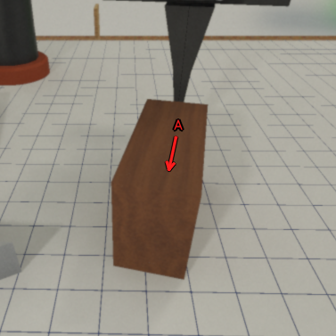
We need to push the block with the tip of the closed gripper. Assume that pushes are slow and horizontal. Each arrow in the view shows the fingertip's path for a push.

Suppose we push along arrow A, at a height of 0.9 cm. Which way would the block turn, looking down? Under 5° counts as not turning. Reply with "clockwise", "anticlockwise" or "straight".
straight
